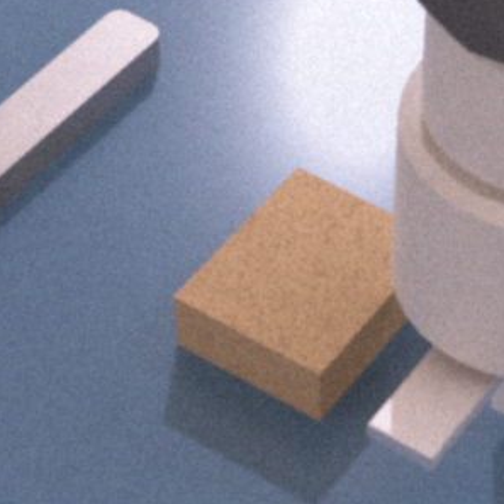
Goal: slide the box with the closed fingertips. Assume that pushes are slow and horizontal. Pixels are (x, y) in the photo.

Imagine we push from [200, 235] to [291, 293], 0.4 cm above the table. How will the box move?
It slides along with almost no turn.
